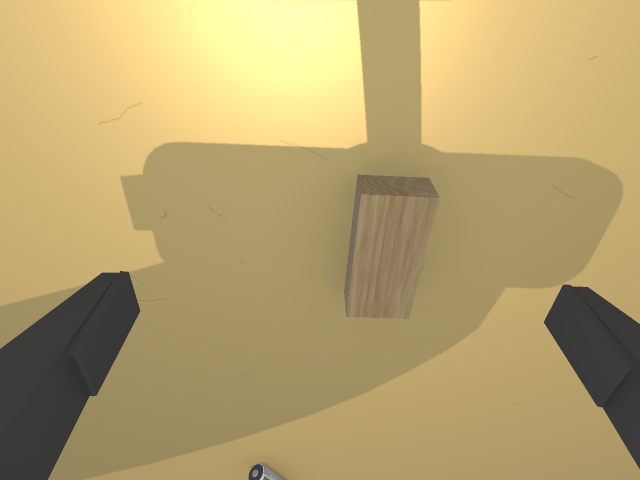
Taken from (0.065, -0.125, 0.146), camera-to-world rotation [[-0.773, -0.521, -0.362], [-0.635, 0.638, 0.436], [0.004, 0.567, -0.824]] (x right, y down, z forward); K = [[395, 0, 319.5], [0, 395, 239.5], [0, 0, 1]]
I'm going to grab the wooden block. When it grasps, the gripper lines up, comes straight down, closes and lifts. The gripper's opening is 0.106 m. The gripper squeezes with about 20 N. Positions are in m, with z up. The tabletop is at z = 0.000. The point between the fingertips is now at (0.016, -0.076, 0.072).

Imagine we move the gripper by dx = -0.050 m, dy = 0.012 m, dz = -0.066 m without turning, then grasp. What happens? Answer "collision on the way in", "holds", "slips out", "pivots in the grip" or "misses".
holds

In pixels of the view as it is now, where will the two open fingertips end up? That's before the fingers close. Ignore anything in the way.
(285, 259) and (519, 266)

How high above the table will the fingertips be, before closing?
0.006 m

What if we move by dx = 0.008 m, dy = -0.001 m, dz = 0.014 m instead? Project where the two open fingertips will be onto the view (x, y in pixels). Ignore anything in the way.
(79, 315) and (565, 328)
